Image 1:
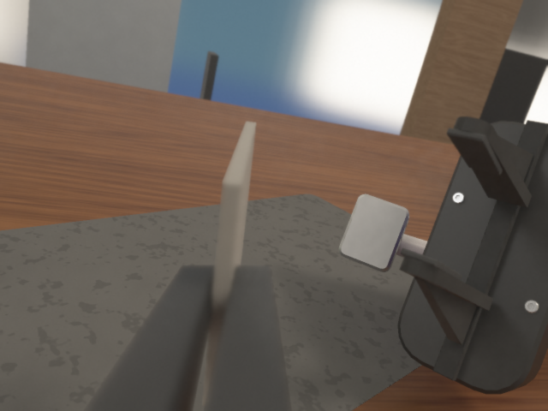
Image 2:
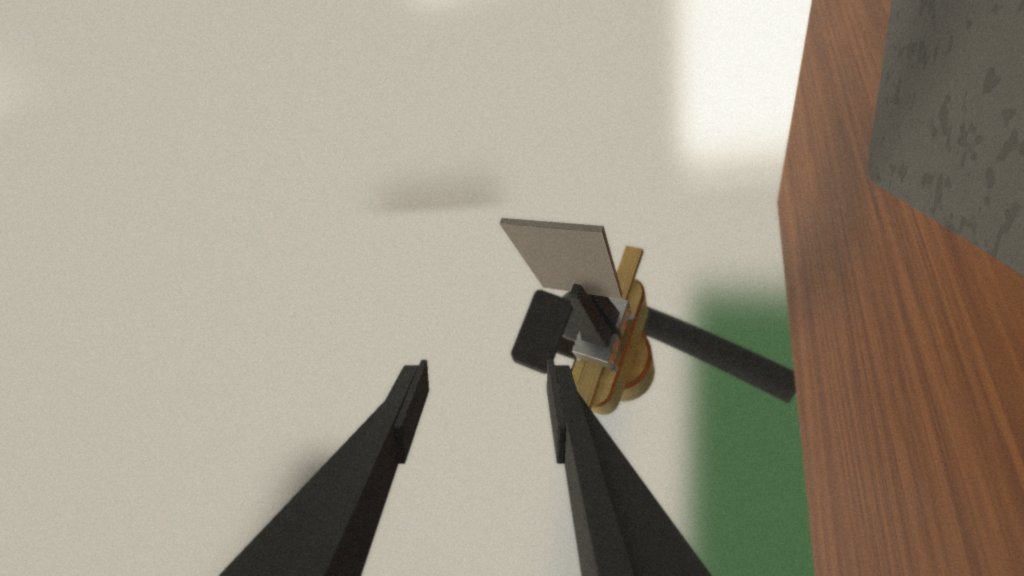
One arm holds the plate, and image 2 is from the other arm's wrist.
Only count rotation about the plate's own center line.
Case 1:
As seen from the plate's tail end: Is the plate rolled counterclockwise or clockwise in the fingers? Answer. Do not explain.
Clockwise
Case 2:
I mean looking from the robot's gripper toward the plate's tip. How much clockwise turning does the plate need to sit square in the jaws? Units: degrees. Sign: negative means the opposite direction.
-7
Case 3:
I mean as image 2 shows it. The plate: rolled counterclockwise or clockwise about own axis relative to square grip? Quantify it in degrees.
Counterclockwise, 7 degrees
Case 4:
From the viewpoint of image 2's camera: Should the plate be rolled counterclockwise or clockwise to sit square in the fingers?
Clockwise
